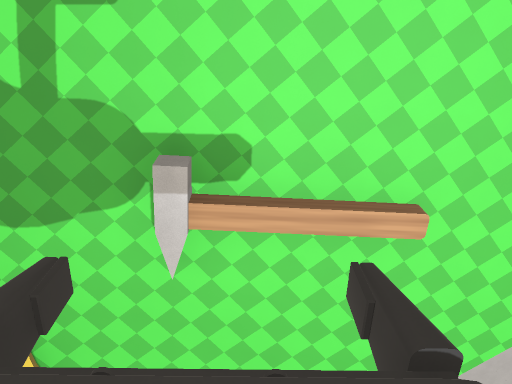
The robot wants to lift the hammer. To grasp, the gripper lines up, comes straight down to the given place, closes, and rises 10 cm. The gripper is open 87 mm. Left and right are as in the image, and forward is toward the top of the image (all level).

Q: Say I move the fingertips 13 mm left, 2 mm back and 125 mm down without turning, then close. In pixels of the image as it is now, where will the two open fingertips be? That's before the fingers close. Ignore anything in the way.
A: [133, 156] and [280, 160]

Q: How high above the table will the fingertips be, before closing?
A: 13 mm

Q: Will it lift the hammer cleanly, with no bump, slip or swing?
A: No.

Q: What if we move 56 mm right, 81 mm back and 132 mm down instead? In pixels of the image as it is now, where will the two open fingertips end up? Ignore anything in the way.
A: [250, 263] and [376, 265]

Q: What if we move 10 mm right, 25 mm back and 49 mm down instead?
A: [146, 258] and [340, 261]

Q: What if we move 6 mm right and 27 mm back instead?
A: [102, 341] and [358, 344]

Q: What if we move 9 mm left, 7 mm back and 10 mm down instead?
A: [61, 274] and [314, 278]

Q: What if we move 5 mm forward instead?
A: [68, 261] and [349, 266]

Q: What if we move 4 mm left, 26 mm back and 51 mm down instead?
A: [117, 258] and [309, 262]
